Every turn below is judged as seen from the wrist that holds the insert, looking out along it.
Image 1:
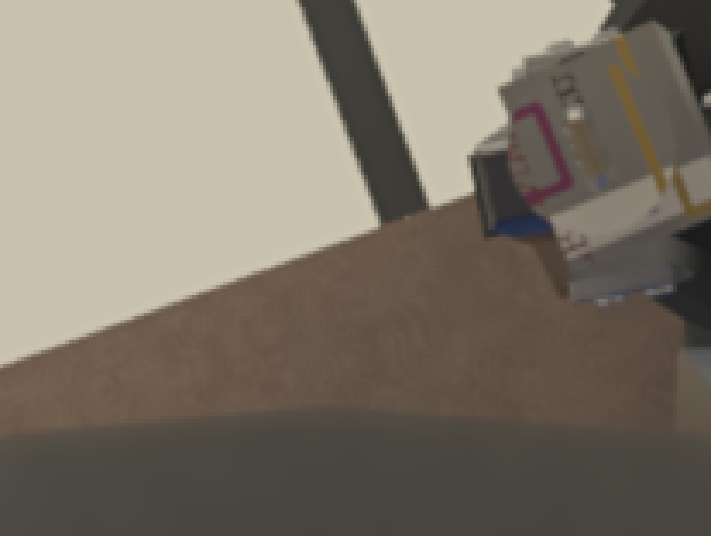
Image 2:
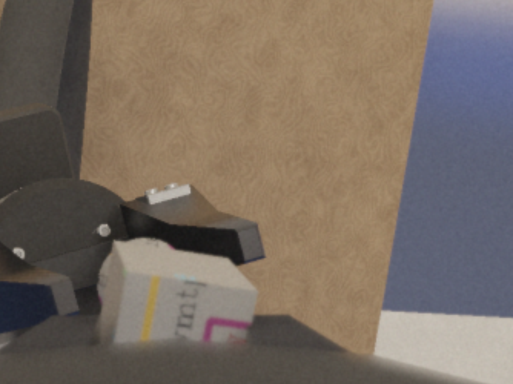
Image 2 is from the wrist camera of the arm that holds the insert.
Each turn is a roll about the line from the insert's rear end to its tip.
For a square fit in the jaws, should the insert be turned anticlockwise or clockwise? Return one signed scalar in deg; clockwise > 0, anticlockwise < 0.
-11
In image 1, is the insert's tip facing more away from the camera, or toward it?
Toward
